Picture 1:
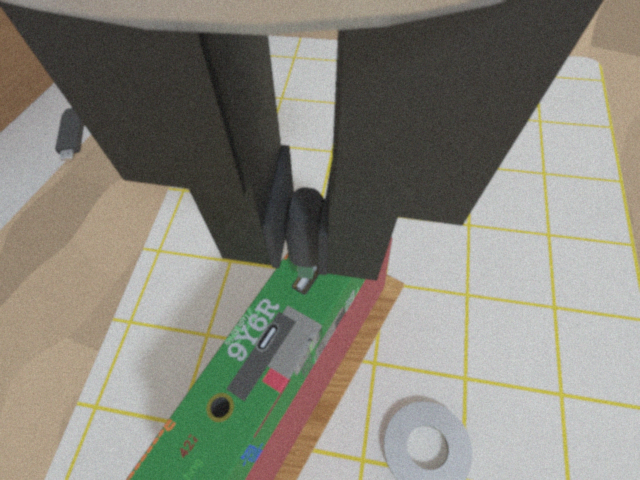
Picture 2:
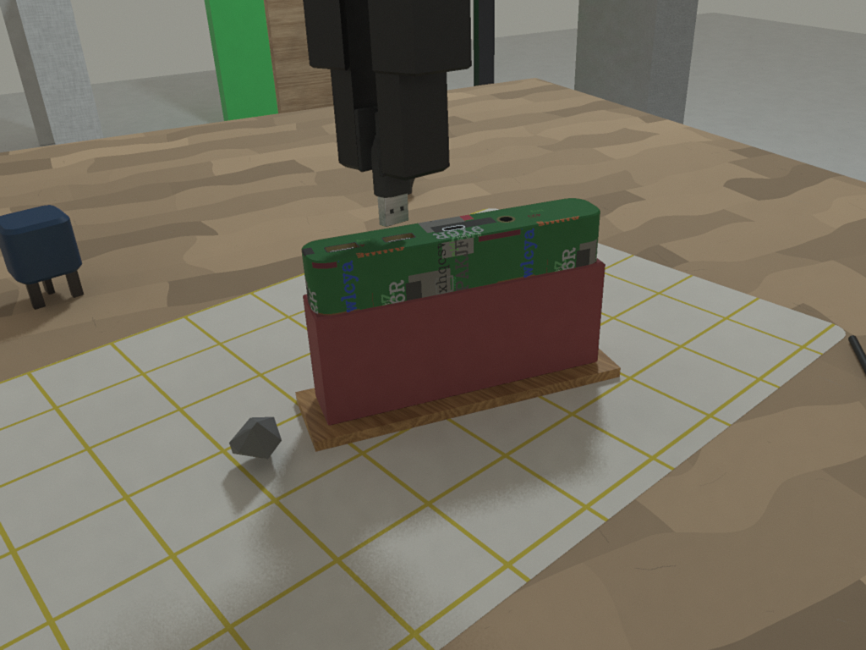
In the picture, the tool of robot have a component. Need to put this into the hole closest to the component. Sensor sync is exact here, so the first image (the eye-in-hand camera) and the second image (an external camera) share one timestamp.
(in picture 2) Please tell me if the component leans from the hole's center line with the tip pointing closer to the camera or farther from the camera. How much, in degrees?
5 degrees closer
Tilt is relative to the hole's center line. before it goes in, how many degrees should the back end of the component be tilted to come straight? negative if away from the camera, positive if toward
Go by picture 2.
+5°
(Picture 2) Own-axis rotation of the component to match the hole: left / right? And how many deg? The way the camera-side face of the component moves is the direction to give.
22 degrees left
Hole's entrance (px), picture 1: [308, 275]
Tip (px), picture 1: [308, 261]
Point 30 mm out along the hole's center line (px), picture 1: [300, 228]
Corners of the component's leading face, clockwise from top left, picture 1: [304, 243], [318, 245], [312, 279], [298, 277]
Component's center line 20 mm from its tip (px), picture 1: [306, 232]
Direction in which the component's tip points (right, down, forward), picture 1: [0.00, 0.44, 0.90]
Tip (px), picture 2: [394, 222]
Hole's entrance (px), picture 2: [398, 237]
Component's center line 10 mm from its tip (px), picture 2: [392, 198]
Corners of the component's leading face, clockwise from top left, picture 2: [379, 225], [402, 218], [409, 220], [386, 227]
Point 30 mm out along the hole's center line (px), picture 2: [394, 165]
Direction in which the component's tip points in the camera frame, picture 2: [0.04, 0.91, 0.41]
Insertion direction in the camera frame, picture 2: [0.03, 0.87, 0.48]
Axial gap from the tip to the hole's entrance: 0.007 m
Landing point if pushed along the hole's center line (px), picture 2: [395, 238]
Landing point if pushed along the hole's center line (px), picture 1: [310, 270]
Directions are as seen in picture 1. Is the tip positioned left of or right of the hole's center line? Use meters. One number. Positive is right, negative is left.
0.001
